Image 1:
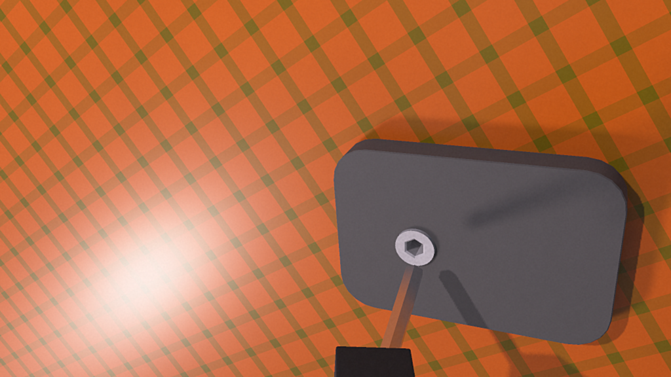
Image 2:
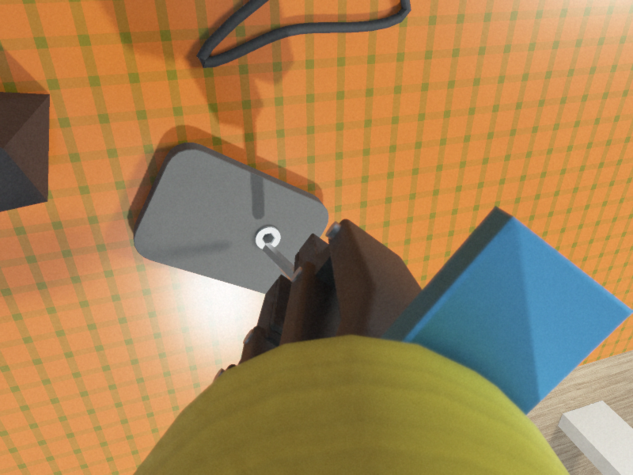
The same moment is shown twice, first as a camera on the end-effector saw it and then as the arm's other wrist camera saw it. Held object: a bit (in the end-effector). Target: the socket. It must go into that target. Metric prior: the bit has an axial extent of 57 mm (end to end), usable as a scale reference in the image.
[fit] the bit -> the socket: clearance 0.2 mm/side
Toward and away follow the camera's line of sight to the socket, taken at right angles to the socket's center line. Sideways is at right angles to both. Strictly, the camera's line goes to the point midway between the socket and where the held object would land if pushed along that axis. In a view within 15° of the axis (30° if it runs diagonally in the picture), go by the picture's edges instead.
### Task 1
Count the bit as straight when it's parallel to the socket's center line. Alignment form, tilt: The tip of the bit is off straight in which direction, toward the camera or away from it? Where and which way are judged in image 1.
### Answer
The tip is off straight by 11° toward the camera.

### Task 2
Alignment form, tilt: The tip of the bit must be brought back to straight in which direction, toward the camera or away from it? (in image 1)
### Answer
The tip must be brought back 11° away from the camera.

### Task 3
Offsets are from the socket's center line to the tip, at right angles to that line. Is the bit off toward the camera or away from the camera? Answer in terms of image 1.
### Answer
toward the camera

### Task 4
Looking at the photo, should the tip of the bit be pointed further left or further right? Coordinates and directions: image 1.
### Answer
It should be pointed further right.

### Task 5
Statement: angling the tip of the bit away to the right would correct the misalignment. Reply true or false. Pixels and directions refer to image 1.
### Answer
true

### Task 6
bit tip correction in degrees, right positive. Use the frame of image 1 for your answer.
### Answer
8

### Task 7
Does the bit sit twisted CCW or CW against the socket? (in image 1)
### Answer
It sits twisted 7° CW.

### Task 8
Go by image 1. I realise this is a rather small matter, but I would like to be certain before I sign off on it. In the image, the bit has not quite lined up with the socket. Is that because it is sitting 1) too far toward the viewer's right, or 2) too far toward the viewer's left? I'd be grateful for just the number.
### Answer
1

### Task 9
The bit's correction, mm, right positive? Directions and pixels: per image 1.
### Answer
-2.8 mm
